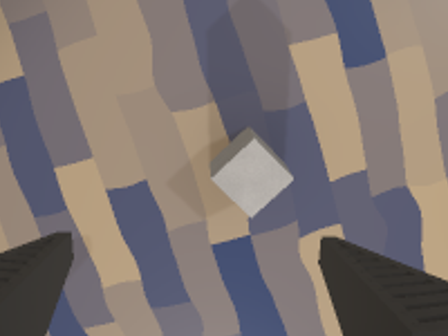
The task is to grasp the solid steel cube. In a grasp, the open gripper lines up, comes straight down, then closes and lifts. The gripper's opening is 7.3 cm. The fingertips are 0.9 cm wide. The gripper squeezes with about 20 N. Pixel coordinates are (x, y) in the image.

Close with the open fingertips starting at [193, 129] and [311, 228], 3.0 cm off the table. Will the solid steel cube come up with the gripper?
No
